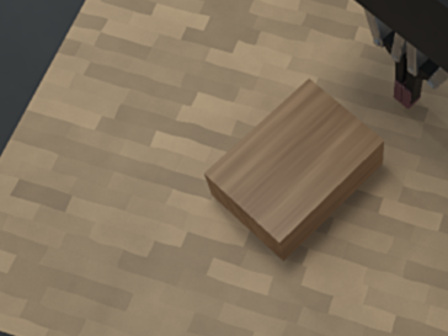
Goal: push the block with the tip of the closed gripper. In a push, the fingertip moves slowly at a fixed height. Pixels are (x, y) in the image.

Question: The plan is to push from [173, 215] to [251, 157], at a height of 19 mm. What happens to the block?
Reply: It slides, and turns clockwise by about 15° (seen from above).
